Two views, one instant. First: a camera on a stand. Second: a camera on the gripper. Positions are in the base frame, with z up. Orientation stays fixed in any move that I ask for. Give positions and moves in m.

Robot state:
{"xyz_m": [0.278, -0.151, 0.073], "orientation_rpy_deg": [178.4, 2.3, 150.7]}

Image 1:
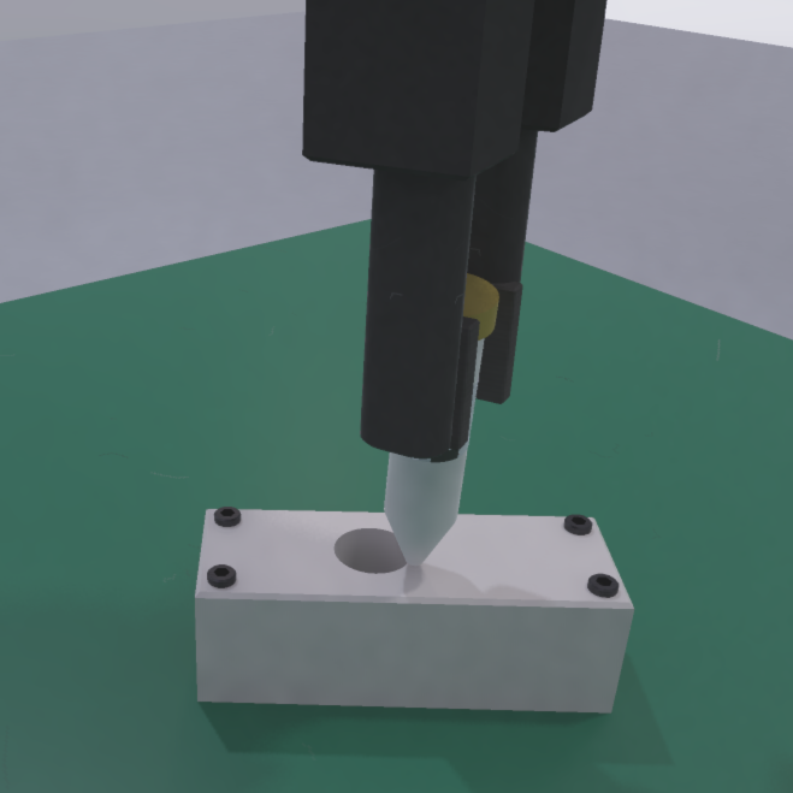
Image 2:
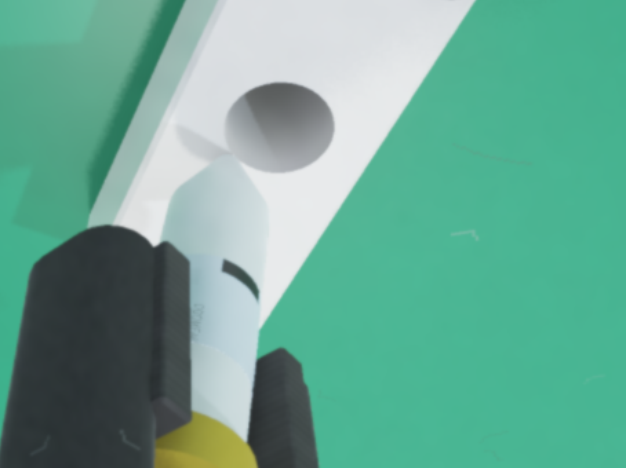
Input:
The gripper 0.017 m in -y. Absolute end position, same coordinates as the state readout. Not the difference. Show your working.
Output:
Now at [0.278, -0.151, 0.073]
Move by [0.000, -0.017, 0.000]
x: 0.278 + 0.000 = 0.278
y: -0.151 - 0.017 = -0.168
z: 0.073 + 0.000 = 0.073
Answer: [0.278, -0.168, 0.073]
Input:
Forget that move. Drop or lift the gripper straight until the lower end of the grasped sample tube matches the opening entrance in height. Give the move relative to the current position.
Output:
[0.000, 0.000, -0.001]
